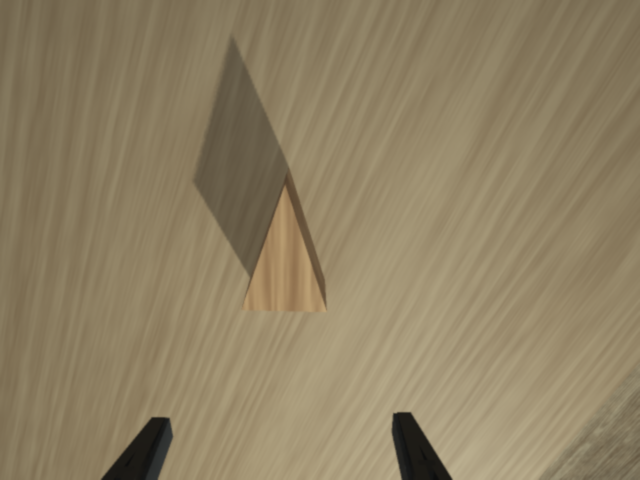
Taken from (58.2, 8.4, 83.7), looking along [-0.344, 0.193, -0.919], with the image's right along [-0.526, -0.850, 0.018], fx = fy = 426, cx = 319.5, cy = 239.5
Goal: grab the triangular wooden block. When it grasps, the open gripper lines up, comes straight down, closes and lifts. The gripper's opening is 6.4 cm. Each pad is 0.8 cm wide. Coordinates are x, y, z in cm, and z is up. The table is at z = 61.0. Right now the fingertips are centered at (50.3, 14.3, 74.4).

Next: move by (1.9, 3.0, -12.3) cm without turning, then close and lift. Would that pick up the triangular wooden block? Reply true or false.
false

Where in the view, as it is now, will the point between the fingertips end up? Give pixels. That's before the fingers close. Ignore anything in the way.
(233, 249)

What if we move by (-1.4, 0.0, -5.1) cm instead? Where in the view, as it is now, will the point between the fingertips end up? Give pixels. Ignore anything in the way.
(309, 349)

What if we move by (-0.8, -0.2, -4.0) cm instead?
(304, 351)

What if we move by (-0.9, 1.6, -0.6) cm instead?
(258, 448)

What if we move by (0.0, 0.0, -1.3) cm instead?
(284, 392)

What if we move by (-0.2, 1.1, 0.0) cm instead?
(255, 443)

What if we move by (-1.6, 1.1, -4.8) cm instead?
(289, 367)

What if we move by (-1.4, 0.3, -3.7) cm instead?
(301, 373)
